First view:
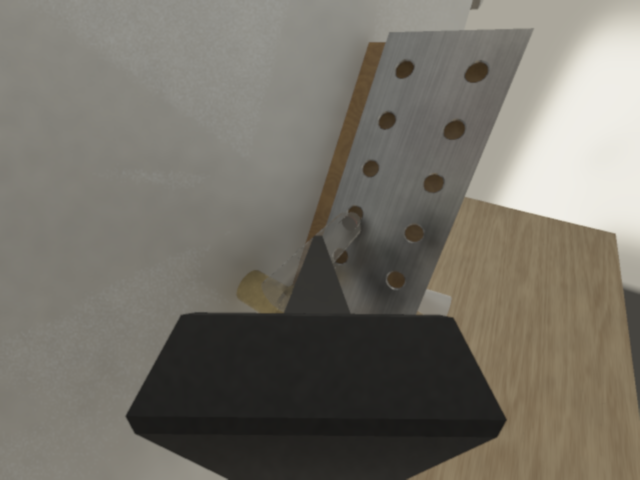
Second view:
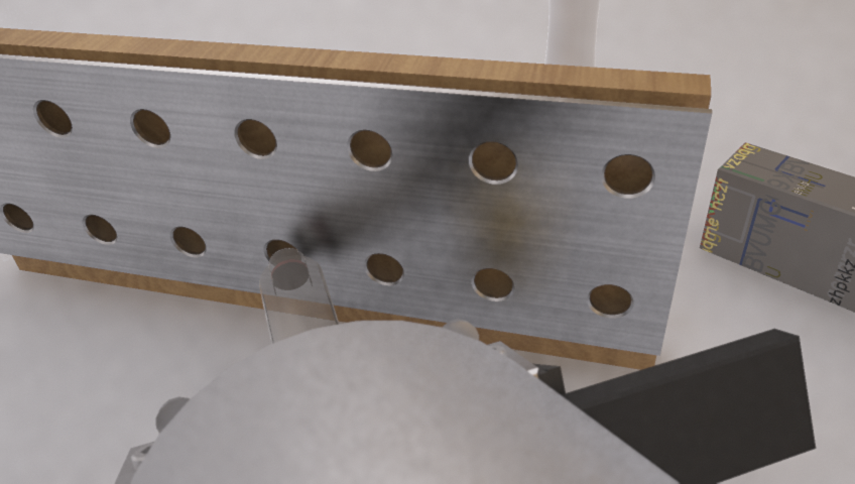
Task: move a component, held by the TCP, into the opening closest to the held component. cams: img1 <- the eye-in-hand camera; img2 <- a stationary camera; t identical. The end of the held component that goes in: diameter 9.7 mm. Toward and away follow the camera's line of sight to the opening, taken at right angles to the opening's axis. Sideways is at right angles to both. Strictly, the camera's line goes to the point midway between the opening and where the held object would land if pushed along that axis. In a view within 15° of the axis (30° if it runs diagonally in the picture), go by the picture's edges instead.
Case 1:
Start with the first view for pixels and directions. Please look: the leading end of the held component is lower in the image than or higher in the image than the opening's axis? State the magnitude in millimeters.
3.5 mm lower

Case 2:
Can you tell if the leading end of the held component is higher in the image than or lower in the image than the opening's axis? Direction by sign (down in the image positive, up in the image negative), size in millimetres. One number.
3.5

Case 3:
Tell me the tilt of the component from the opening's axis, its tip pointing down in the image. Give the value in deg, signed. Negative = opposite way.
-32.6

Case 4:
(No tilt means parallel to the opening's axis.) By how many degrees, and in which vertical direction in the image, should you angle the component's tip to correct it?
32.6° down

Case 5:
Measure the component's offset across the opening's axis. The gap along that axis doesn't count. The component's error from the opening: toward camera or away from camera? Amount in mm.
Toward camera, 1.4 mm.

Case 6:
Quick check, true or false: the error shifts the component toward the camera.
True

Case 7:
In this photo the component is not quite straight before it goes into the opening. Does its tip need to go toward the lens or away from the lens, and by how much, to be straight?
Away from the lens, 6.6°
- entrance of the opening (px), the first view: [354, 213]
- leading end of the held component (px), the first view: [353, 219]
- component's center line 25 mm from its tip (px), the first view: [332, 240]
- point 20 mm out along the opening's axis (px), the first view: [344, 211]
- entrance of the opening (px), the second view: [282, 255]
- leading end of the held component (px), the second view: [286, 261]
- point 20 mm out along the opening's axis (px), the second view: [250, 305]
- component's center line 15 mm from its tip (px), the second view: [296, 299]
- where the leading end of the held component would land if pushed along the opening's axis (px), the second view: [292, 252]
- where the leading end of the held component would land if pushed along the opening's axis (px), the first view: [355, 219]
